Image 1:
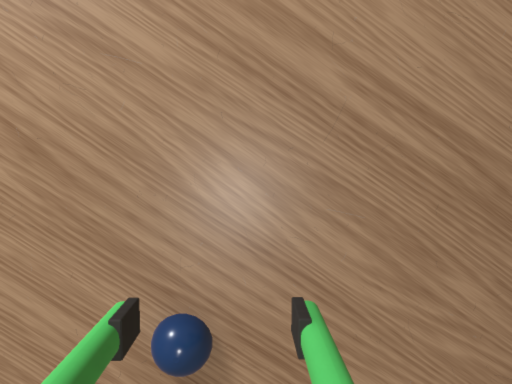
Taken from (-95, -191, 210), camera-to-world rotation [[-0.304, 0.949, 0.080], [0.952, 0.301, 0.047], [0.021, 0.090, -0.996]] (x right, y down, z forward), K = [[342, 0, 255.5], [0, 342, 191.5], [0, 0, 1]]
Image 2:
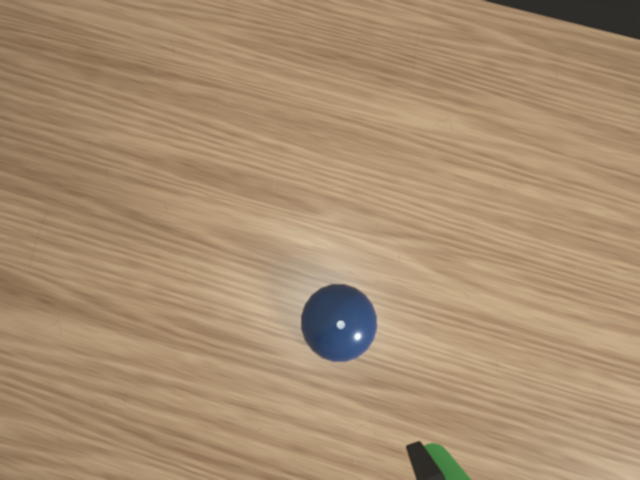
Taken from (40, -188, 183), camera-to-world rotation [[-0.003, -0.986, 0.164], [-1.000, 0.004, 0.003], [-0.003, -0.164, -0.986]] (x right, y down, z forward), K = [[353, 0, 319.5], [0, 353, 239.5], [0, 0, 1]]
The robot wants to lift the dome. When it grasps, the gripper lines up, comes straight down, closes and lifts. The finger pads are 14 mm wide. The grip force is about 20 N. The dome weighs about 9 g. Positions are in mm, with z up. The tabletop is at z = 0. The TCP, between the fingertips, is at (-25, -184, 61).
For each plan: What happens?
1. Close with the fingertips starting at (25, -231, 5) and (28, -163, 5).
It's held firmly, and lifts cleanly.
